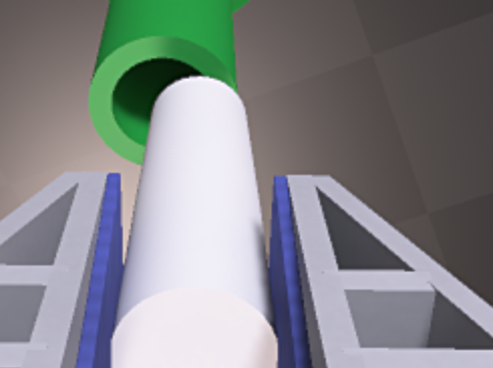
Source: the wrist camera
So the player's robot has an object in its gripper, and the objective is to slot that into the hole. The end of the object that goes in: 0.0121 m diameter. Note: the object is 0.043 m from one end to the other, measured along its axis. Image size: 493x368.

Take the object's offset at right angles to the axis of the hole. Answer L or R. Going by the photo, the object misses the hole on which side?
R
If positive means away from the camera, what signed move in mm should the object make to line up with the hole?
+2 mm
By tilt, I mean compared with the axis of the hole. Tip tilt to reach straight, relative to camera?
3° toward the camera.
